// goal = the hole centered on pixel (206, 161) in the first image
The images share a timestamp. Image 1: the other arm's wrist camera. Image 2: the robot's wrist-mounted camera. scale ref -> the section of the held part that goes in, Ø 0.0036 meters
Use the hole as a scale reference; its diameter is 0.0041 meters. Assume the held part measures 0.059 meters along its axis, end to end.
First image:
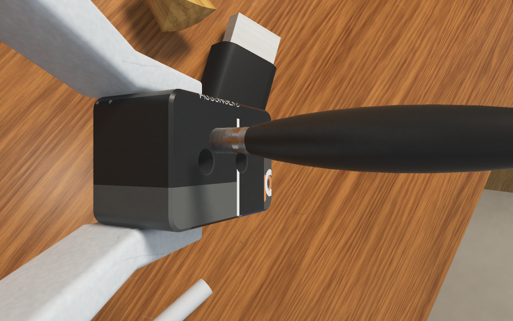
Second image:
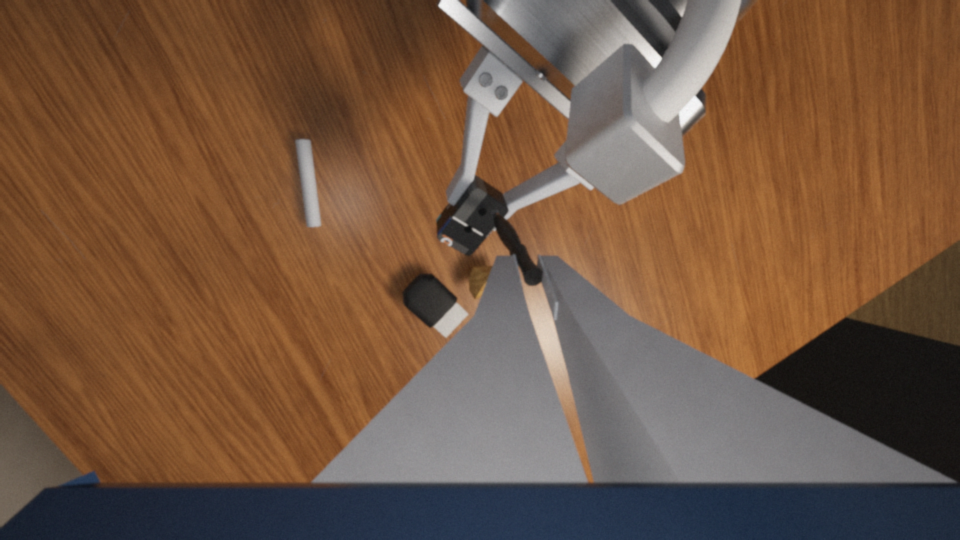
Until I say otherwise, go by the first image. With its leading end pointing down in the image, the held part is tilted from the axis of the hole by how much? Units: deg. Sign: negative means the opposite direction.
-1.2
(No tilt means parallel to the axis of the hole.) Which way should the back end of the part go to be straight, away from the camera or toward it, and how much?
Away from the camera, 8.3 degrees.
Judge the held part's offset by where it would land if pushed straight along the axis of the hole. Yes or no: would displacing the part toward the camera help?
No
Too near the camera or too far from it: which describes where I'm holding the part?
Too near the camera.
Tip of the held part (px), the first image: [216, 140]
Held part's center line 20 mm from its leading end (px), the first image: [348, 139]
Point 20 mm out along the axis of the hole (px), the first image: [328, 161]
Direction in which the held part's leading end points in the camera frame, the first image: [-0.80, -0.02, 0.59]
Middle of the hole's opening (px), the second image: [482, 212]
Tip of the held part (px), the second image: [494, 213]
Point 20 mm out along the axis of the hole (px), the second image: [487, 234]
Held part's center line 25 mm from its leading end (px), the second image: [508, 235]
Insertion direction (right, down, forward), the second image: [-0.12, -0.59, 0.80]
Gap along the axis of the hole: 5 mm
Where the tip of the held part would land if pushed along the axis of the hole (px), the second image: [493, 208]
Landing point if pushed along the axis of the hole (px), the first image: [189, 141]
